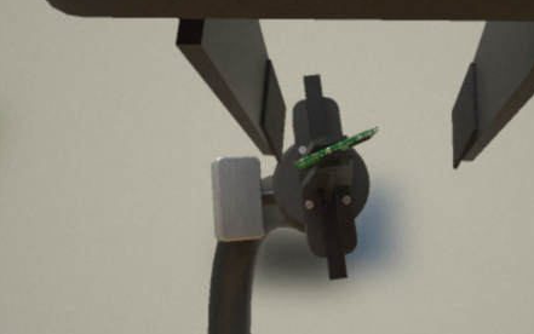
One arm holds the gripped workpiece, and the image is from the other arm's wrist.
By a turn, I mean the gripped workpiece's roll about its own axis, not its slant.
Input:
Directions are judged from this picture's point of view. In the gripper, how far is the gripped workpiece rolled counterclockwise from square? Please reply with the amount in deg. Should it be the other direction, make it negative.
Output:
16
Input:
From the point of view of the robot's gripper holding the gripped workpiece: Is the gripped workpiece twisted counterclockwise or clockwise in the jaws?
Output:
clockwise
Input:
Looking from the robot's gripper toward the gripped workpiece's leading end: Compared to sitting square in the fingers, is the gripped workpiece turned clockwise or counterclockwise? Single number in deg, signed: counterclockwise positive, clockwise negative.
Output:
-16
